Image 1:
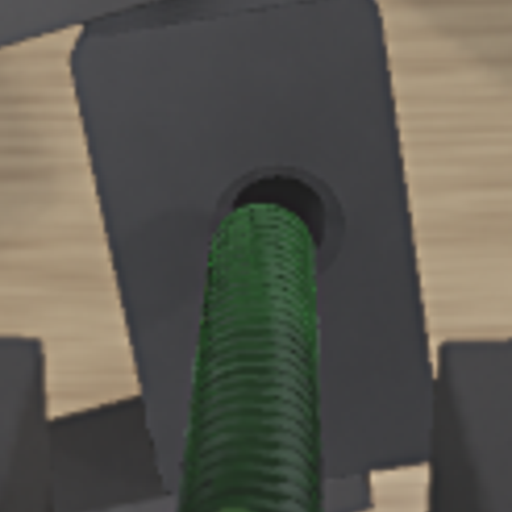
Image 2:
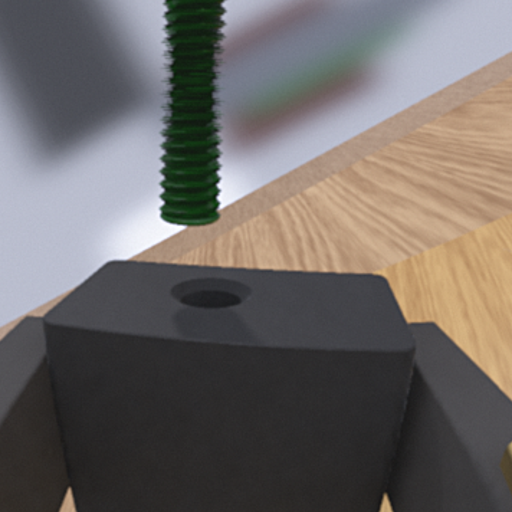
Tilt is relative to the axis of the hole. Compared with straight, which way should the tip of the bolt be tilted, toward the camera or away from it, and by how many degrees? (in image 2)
Toward the camera, 2.1°

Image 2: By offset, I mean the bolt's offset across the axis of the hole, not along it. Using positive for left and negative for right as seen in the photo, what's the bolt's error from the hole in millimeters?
+2.8 mm

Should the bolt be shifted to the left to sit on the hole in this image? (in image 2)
No
